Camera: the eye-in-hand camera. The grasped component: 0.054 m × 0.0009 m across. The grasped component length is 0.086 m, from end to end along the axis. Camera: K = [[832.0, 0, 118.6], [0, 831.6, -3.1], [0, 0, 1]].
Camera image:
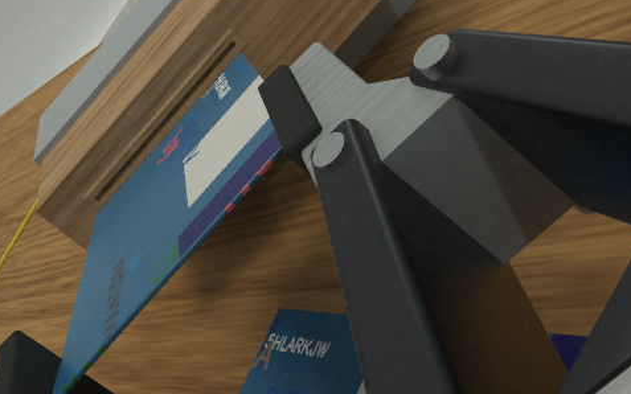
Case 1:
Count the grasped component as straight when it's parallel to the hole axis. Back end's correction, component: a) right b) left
a

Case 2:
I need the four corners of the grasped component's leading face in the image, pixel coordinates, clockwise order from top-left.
[236, 55], [239, 58], [102, 213], [99, 211]

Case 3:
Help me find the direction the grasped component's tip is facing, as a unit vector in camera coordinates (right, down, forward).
[0.05, -0.06, 1.00]

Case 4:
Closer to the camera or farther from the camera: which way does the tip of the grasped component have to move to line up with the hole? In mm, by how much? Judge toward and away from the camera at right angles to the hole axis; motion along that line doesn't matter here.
Closer, 0.1 mm

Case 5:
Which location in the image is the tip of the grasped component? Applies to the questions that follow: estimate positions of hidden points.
[169, 135]

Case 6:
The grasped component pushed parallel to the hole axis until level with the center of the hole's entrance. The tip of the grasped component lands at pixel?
[165, 122]

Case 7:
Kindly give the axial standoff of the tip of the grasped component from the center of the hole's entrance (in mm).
9.9 mm

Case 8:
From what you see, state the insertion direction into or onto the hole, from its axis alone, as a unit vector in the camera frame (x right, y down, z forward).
[-0.04, -0.17, 0.98]

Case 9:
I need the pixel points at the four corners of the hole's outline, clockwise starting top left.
[230, 43], [234, 46], [100, 199], [96, 195]

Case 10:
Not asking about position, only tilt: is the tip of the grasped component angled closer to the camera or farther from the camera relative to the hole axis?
Farther

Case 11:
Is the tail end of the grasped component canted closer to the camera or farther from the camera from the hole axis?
Closer

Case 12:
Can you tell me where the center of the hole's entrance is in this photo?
[164, 122]
